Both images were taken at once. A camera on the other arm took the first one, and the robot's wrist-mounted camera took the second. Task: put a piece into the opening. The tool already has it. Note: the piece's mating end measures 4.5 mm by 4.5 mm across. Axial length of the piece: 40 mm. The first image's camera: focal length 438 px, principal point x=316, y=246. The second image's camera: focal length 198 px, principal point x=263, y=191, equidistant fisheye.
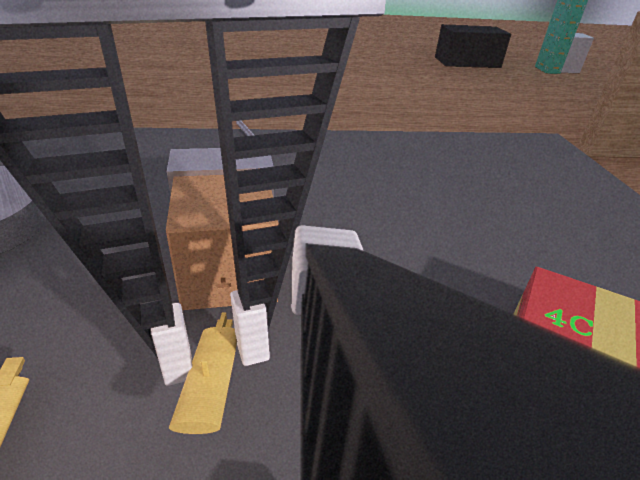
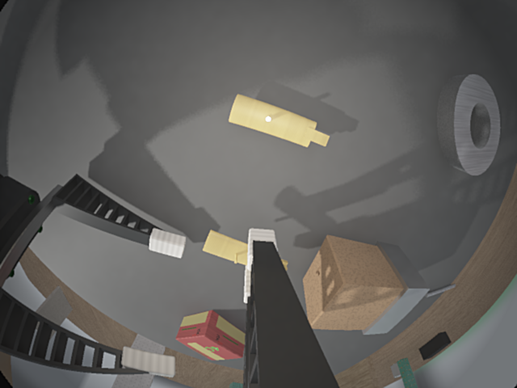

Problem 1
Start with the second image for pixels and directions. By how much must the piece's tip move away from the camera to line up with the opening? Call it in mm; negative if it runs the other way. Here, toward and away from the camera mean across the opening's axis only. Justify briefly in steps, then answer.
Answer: The second image: leading end at x=286, y=267, opening at x=318, y=271
The first image: leading end at x=224, y=317, opening at x=223, y=282
Let g be the gap along the axis, d the offset away from the second image's camera, and s the offset downward in the second image
s ≈ 0.9 mm
In the second image it looks 15.8 mm out along the axis: 0.91 g + 0.4 d = 15.8
In the first image it looks 0.2 mm across the axis (right is positive): 0.69 d + 0.72 s = 0.2
Solving: g = 17.6 mm, d = -0.6 mm
So: +0.6
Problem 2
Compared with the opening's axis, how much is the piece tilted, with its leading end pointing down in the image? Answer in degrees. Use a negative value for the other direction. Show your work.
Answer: Leading end at x=286, y=267
30 mm back along its center line: x=227, y=248
If it were straight, that would be at x=225, y=251
The difference has a component of 4.0 px up in the image
At about 2.15 px/mm, that's 4.0 / 2.15 = 1.9 mm
Its back end leans asin(1.9 / 30) = 4° that way, so its leading end points down in the image
So: +4
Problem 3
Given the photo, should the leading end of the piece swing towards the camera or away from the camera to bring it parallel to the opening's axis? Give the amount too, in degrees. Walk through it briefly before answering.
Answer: If it were straight, the piece would be seen about 75° from end-on
It's seen about 63° from end-on
Its back end leans 75 - 63 = 12° towards the camera, so its leading end points away from the camera
So: 12° towards
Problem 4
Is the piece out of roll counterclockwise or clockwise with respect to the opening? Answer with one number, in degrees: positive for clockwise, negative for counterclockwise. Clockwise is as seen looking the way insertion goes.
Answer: -3
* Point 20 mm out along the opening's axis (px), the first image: x=224, y=325
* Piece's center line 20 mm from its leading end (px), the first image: x=211, y=365
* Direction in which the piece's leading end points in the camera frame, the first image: [0.00, -0.50, 0.86]
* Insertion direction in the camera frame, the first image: [-0.18, -0.60, 0.78]
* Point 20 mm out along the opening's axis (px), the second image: x=281, y=264
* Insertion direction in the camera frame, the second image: [0.96, 0.27, 0.05]
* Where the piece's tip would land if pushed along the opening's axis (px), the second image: x=318, y=273
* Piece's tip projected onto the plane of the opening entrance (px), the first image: x=223, y=280
